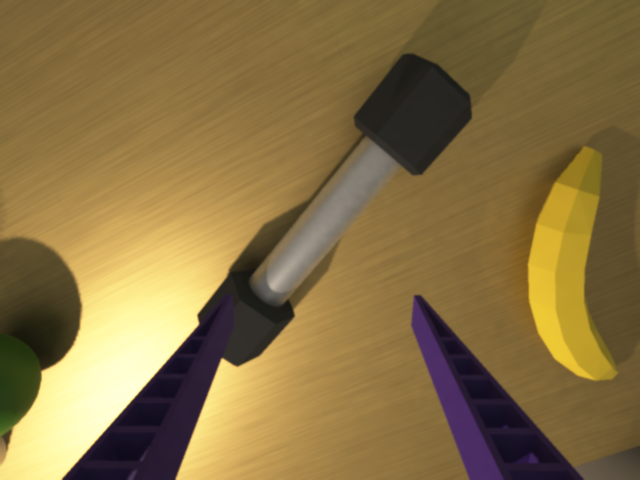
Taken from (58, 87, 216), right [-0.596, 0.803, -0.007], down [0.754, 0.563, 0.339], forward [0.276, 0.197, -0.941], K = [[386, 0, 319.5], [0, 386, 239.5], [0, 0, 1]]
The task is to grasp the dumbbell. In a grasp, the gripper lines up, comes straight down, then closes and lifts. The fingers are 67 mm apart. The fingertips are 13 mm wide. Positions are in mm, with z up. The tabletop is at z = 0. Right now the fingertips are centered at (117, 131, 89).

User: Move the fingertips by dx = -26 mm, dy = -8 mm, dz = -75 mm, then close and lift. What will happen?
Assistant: It swings in the fingers, since they grip too far from its center of mass.

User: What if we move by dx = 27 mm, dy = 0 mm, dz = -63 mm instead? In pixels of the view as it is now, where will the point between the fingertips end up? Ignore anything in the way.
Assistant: (293, 285)

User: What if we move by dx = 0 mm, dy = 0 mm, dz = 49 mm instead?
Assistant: (322, 409)

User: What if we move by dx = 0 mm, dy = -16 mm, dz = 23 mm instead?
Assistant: (282, 322)

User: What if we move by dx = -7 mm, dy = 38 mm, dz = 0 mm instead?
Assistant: (412, 349)

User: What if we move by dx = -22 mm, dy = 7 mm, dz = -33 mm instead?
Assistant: (366, 246)

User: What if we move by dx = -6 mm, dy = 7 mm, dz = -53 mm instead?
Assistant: (340, 255)

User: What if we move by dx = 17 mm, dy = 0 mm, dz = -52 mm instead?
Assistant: (303, 281)

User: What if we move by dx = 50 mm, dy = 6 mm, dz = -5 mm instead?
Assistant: (262, 395)
